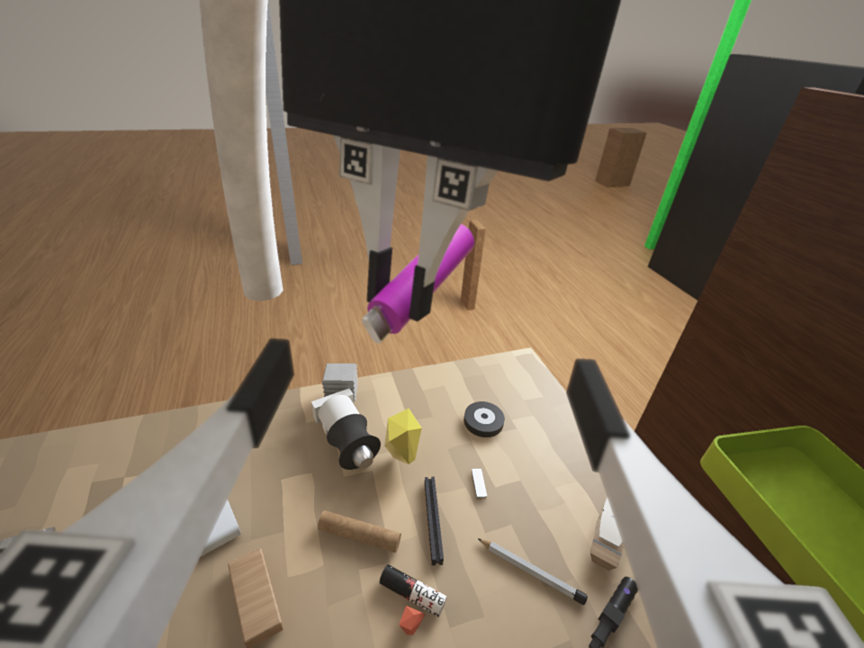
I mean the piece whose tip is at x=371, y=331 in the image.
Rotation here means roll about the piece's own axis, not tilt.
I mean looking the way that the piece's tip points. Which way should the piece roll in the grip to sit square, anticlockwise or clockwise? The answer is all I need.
Anticlockwise

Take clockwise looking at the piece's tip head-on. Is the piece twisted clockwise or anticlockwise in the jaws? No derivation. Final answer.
Anticlockwise

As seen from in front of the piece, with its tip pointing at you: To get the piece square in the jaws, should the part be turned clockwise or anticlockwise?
Clockwise

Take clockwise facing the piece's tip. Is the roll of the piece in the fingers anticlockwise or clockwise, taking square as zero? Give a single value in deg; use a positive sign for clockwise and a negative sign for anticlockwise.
-25
